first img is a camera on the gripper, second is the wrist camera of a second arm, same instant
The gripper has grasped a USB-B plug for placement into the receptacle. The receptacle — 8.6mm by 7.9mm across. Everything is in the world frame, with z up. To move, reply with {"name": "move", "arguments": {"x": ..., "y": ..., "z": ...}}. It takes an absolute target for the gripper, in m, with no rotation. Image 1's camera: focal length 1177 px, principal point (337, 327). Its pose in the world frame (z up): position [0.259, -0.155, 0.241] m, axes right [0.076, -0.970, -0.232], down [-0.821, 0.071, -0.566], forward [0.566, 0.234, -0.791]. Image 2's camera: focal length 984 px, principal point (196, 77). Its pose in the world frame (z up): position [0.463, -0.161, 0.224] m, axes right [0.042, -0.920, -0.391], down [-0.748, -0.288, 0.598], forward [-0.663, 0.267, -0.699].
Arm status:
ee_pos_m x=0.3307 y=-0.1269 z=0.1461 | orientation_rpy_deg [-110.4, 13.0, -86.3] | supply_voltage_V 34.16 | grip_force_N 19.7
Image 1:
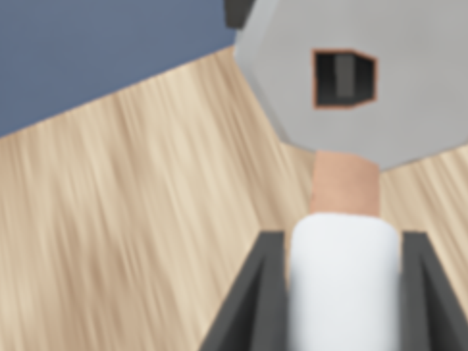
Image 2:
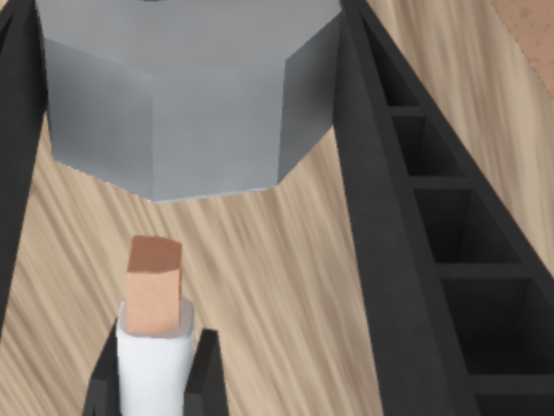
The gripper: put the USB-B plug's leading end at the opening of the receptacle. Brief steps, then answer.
Now at x=0.3307 y=-0.1269 z=0.1461
Move by x=0.0221 y=0.0028 z=-0.0049
x: 0.3307 + 0.0221 = 0.3528
y: -0.1269 + 0.0028 = -0.1241
z: 0.1461 - 0.0049 = 0.1412
=> {"name": "move", "arguments": {"x": 0.3528, "y": -0.1241, "z": 0.1412}}

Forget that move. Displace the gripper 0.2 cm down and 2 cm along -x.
{"name": "move", "arguments": {"x": 0.3107, "y": -0.1269, "z": 0.1441}}
